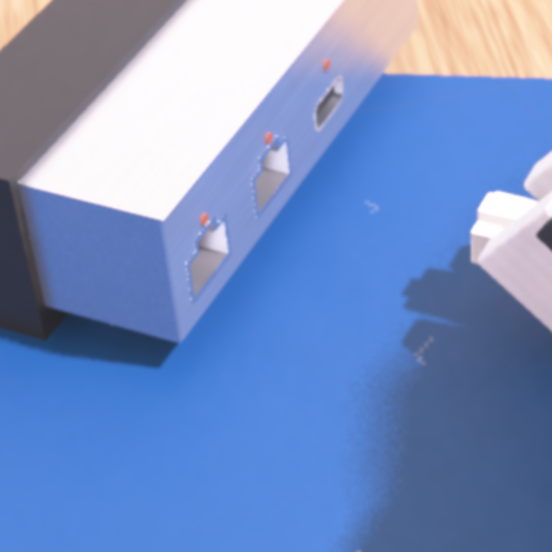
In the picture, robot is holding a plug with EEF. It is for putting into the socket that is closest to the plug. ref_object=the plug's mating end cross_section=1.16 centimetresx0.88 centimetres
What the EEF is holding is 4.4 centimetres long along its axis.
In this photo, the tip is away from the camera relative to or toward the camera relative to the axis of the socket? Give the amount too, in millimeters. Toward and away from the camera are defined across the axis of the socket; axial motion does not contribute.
Toward, 0.1 mm

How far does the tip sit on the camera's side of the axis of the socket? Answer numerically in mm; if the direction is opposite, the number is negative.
0.1

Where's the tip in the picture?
x=483, y=226

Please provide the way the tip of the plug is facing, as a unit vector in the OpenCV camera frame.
[-0.91, -0.24, 0.33]

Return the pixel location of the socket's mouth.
x=272, y=177

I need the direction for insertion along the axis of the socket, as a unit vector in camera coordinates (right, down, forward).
[-0.91, -0.24, 0.33]

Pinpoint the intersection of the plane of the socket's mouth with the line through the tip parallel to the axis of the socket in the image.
x=272, y=176

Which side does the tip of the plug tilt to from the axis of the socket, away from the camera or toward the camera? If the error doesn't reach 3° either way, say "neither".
neither

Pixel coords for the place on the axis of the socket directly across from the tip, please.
x=483, y=227
